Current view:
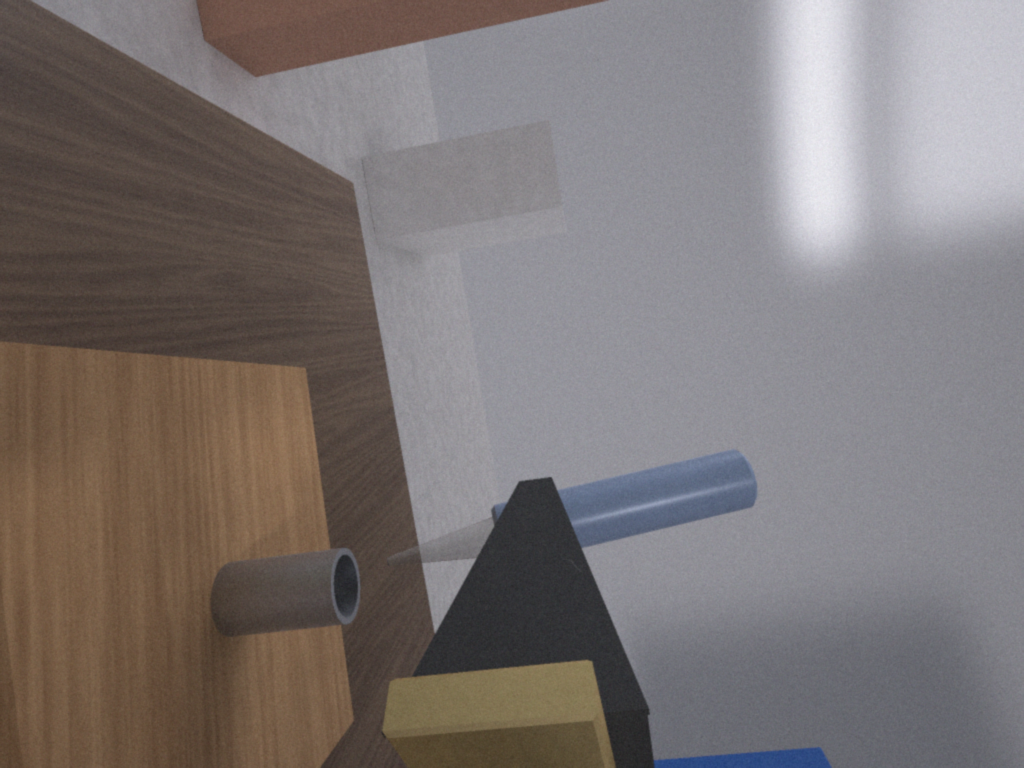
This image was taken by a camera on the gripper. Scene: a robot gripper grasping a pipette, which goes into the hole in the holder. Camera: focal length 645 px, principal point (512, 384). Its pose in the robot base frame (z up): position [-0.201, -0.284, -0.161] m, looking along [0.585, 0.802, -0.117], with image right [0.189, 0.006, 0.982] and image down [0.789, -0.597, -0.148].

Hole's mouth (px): (346, 585)
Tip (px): (387, 561)
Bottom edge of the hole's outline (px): (347, 617)
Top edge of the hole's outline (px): (344, 554)
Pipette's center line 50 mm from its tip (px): (606, 510)
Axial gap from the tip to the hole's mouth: 9 mm
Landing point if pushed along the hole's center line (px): (350, 566)
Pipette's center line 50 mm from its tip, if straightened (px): (614, 534)
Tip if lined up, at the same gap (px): (384, 580)
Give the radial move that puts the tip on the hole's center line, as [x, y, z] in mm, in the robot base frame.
[0.4, -4.7, 0.0]
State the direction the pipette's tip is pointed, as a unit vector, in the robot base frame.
[-0.05, -0.19, -0.98]
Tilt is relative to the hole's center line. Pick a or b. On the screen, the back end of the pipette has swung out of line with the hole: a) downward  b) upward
b
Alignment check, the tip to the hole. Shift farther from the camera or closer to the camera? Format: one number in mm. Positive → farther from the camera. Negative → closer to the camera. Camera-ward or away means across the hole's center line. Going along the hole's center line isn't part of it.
-3
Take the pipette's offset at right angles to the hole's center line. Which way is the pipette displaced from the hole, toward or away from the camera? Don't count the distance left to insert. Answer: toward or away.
away
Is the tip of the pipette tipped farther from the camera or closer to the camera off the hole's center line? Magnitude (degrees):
Closer, 9 degrees
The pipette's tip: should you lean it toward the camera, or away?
away
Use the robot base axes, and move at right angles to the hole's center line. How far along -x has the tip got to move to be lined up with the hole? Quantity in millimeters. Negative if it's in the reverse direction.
0
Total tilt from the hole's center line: 11 degrees
